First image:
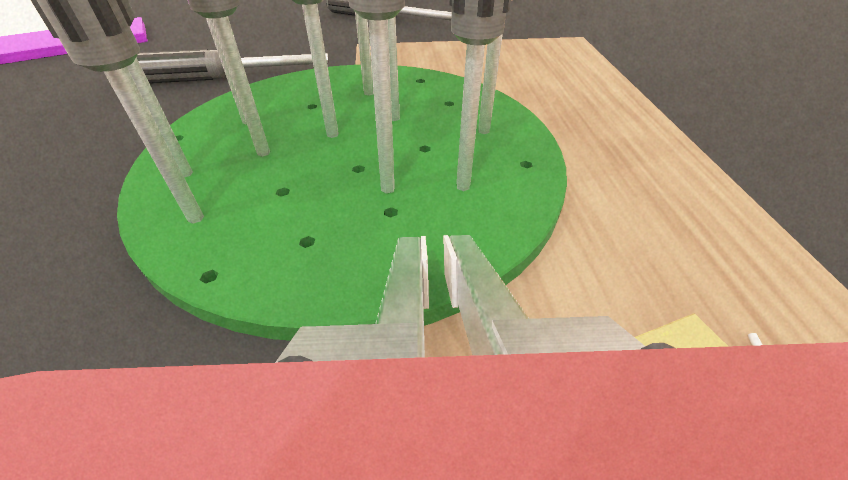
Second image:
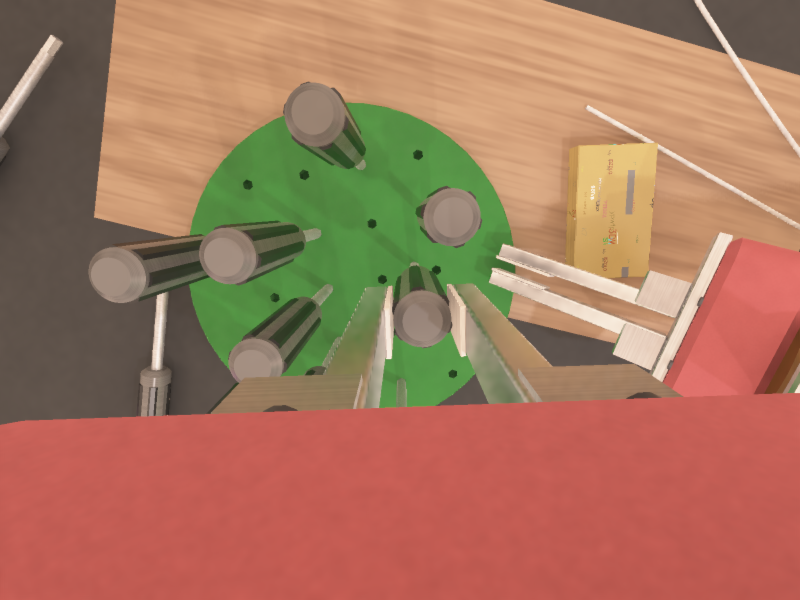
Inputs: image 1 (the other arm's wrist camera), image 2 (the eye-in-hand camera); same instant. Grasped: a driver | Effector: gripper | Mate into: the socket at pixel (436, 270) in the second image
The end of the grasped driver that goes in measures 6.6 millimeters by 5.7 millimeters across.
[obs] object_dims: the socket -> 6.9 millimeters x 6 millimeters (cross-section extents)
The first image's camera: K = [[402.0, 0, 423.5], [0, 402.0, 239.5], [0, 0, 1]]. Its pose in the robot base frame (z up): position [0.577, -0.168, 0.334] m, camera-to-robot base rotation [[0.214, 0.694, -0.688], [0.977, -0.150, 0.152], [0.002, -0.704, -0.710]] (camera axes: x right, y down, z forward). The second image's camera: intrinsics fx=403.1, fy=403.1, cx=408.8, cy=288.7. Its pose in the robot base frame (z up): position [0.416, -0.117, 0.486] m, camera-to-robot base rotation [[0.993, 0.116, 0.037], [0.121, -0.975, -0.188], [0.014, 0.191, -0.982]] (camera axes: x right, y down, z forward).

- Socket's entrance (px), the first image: (390, 212)
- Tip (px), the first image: (387, 189)
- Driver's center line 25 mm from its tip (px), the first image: (385, 142)
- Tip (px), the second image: (414, 266)
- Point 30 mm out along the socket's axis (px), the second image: (440, 277)
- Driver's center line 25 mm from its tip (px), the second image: (414, 270)
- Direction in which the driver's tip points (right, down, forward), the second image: [-0.01, -0.17, 0.98]
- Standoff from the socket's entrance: 0.6 mm
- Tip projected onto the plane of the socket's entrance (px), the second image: (414, 265)
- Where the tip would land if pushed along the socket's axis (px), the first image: (387, 190)
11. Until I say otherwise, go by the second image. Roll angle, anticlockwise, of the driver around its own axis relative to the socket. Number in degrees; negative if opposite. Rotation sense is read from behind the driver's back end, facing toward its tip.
-8
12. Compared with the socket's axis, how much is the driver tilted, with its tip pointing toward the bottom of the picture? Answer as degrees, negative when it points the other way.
1
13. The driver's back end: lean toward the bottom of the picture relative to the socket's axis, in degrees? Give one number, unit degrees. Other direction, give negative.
-1
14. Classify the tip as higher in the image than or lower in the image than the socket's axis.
Higher
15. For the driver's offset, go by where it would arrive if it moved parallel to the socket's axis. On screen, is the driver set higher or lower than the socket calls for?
higher
